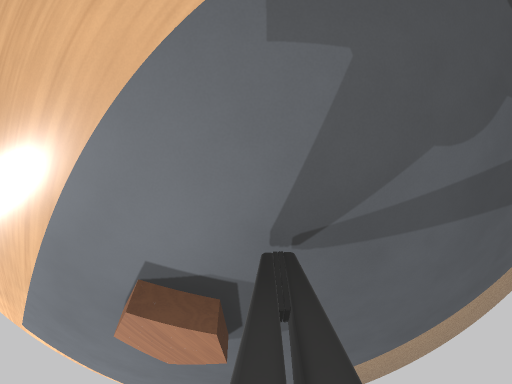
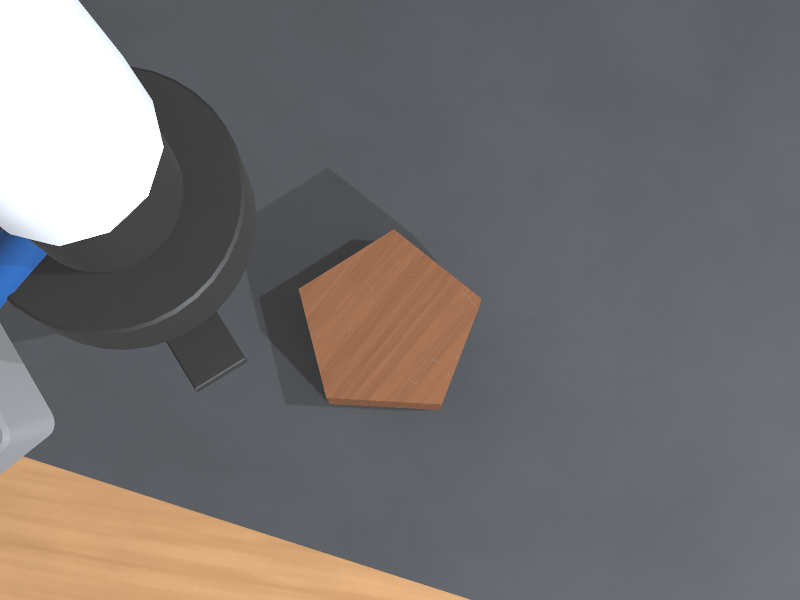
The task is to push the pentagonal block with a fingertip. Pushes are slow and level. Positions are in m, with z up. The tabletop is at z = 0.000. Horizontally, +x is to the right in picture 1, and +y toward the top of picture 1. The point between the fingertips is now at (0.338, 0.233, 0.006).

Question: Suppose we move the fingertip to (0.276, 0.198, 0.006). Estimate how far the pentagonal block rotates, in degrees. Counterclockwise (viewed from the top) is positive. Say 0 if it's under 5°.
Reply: 24
